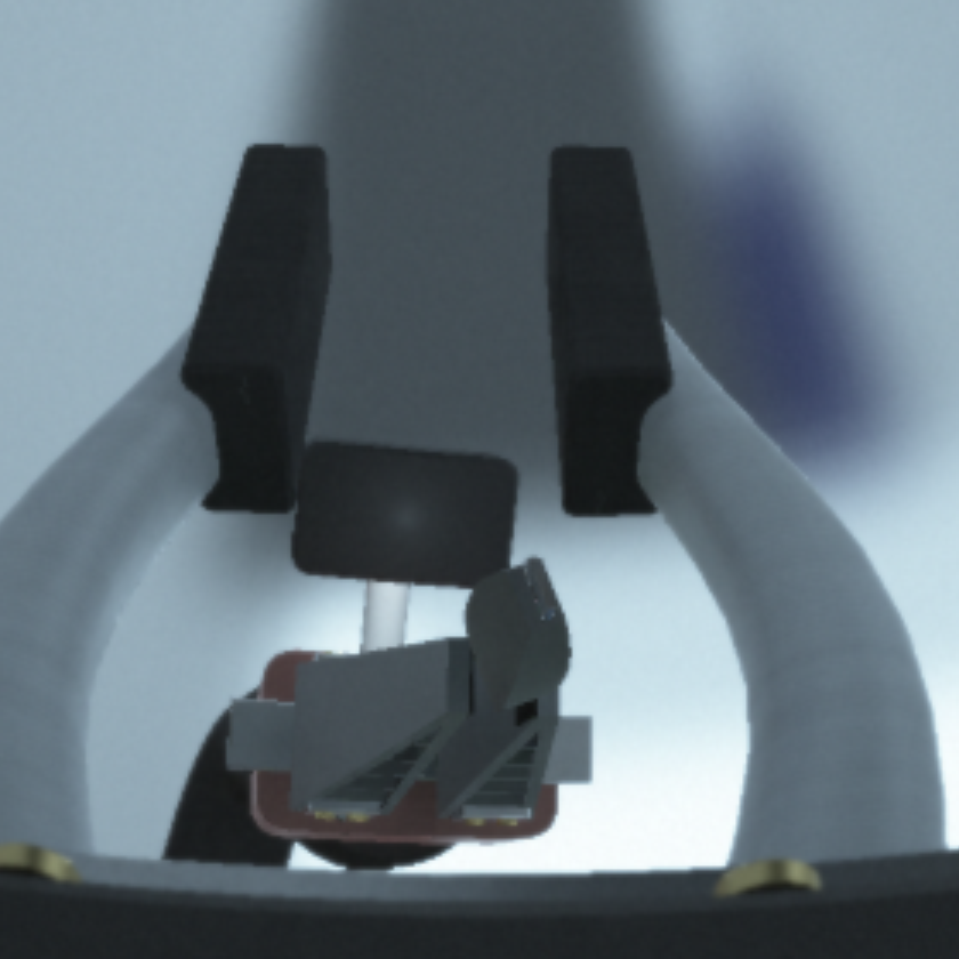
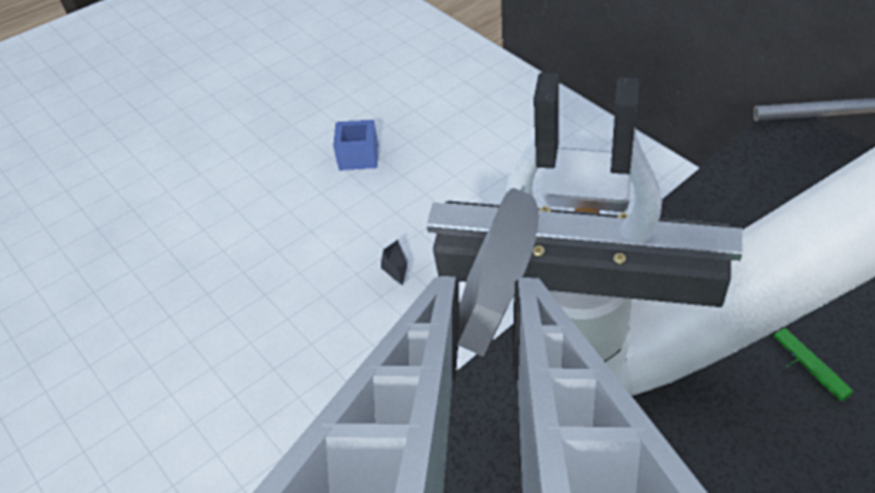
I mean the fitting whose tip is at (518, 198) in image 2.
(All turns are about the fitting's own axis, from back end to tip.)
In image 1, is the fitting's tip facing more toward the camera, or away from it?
toward
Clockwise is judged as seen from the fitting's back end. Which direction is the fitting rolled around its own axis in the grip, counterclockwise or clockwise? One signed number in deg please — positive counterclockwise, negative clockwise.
-21
